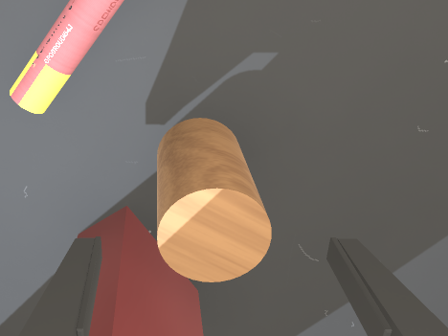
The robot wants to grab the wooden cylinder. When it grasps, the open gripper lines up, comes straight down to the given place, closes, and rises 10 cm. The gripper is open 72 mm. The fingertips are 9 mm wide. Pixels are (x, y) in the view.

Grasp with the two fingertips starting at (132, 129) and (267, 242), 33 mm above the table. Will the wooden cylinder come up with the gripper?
Yes.
